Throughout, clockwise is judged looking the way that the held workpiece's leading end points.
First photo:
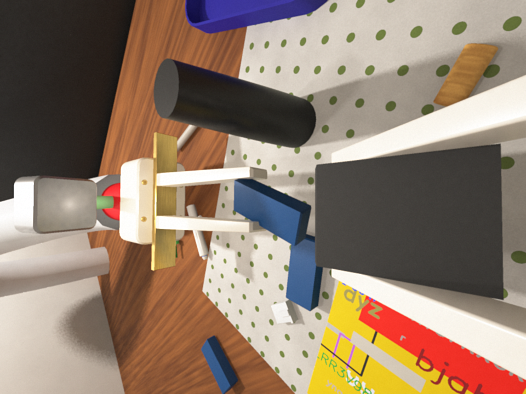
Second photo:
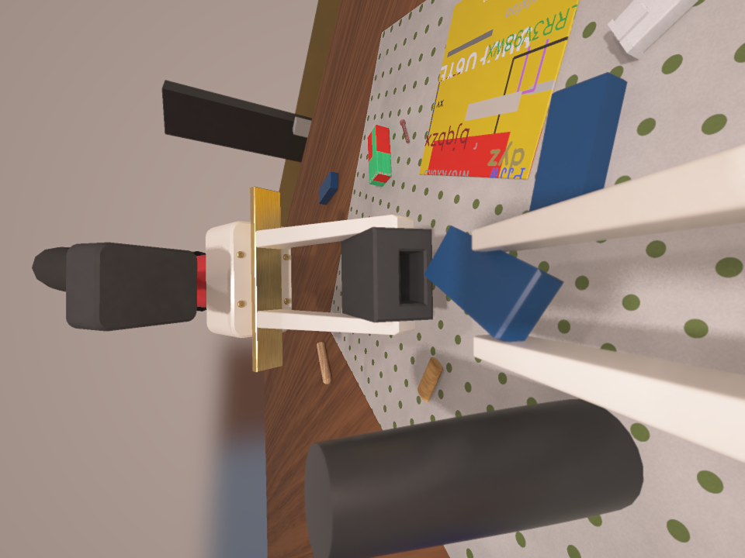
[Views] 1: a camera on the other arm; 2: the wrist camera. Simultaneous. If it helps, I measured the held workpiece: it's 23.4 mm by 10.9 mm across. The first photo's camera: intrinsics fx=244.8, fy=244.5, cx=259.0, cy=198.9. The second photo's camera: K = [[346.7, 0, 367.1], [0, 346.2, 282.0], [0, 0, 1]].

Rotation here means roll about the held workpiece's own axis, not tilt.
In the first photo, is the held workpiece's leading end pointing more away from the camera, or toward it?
toward
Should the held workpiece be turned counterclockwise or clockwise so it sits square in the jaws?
counterclockwise
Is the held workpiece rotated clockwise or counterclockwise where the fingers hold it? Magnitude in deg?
22° clockwise
